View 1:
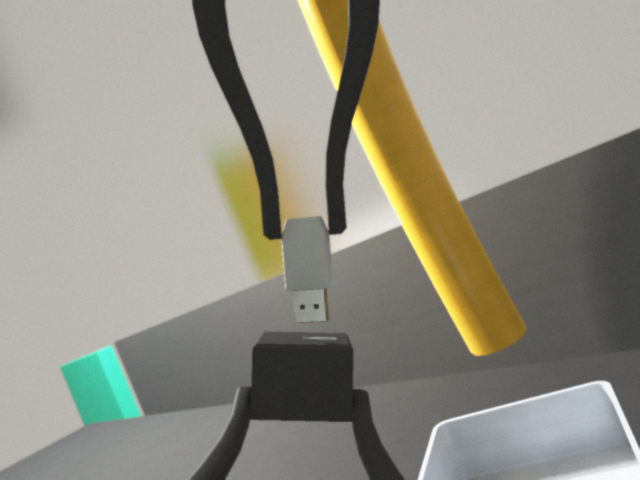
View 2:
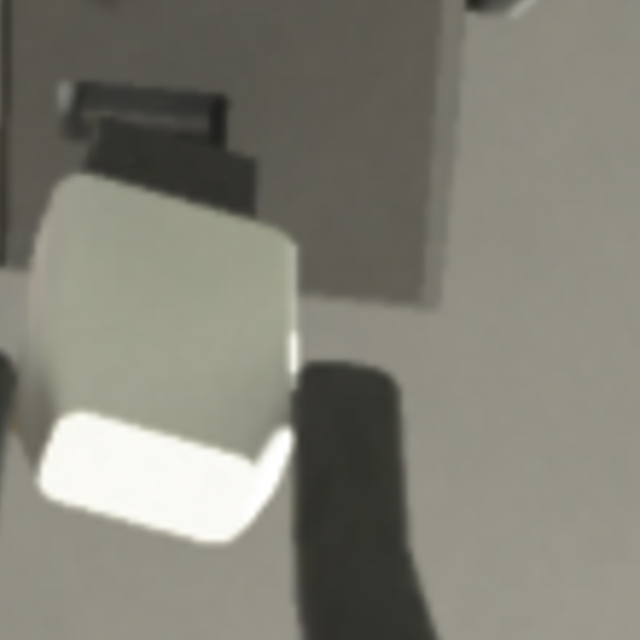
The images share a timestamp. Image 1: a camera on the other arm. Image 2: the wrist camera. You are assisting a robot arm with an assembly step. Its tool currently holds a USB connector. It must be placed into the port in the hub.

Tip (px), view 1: x=312, y=321
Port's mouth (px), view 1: x=319, y=338
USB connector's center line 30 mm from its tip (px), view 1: x=305, y=240
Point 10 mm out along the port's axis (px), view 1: x=320, y=310
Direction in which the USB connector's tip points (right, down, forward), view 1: [0.08, 1.00, -0.04]
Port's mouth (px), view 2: x=143, y=117
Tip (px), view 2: x=170, y=161
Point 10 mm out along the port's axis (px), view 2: x=123, y=183
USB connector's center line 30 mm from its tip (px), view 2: x=154, y=400
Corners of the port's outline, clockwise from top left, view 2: x=61, y=79, x=229, y=94, x=226, y=155, x=59, y=140
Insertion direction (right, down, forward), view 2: [0.08, -0.29, 0.95]
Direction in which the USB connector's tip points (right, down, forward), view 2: [-0.02, -0.31, 0.95]
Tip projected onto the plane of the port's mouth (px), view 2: x=182, y=122
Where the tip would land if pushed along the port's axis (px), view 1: x=311, y=337
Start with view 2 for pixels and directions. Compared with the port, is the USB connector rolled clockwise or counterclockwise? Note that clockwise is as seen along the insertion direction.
Clockwise
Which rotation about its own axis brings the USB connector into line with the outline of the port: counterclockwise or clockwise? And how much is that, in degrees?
Counterclockwise, 16°
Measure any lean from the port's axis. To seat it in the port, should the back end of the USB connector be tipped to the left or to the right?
left
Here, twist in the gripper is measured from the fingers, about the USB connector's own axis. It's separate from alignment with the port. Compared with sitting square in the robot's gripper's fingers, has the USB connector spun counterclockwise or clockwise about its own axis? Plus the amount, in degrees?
Clockwise, 16°
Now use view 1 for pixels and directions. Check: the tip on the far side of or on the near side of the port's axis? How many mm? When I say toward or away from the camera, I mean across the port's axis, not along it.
Far side, 0.1 mm
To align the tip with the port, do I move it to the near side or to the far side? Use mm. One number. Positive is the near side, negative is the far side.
0.1
